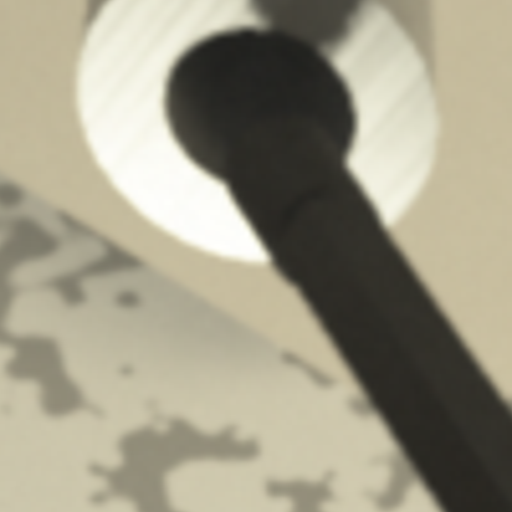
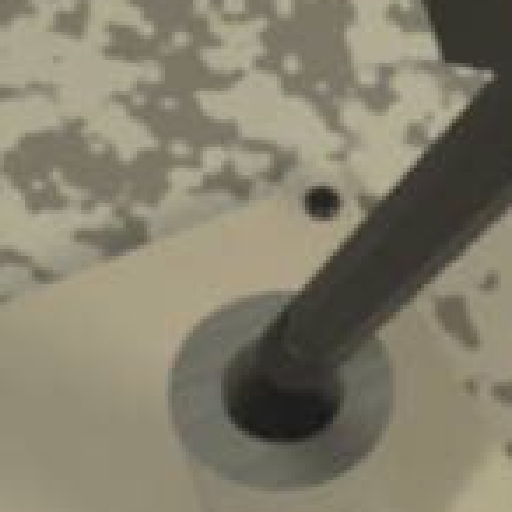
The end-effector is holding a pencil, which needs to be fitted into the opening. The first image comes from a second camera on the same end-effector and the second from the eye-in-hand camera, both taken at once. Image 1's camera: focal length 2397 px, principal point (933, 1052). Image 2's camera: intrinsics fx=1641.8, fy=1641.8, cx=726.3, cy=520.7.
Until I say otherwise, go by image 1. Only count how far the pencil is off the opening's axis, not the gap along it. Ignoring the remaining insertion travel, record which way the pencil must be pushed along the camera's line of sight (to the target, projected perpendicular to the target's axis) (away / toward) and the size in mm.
Away, 1.1 mm
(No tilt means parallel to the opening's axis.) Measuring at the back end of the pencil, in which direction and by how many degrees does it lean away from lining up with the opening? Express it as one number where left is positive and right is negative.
-21°
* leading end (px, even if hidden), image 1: (276, 163)
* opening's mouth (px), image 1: (261, 114)
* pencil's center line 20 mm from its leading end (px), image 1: (377, 314)
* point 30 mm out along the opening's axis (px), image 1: (252, 359)
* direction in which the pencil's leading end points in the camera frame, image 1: [-0.50, -0.72, 0.48]
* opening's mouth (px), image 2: (283, 388)
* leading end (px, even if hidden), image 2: (292, 357)
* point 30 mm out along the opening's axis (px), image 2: (261, 267)
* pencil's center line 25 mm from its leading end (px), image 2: (361, 288)
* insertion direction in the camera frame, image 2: [-0.17, 0.35, 0.92]
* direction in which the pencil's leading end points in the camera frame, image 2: [-0.51, 0.21, 0.83]
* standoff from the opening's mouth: 7.9 mm
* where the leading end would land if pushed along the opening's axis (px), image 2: (296, 386)
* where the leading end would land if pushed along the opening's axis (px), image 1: (277, 103)
